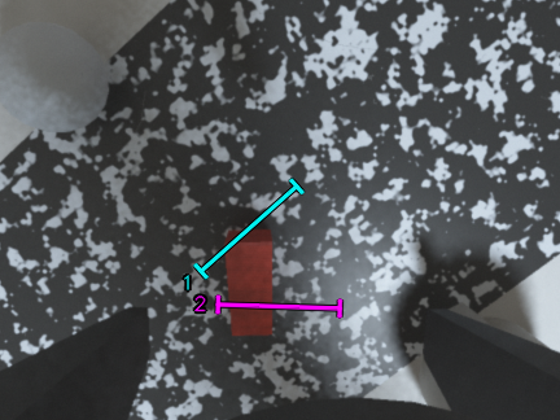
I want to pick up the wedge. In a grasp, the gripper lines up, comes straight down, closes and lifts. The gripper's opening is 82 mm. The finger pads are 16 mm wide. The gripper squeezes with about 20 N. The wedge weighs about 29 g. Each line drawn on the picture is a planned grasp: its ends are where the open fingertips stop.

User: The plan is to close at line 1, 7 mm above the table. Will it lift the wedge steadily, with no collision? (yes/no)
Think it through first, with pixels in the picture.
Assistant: Open fingertips: (201, 271) and (296, 186)
Way in: clear.
The fingers overlap it by 21 mm from their tips.
They meet a corner or a slope.
That's too steep for friction to hold.
Answer: no
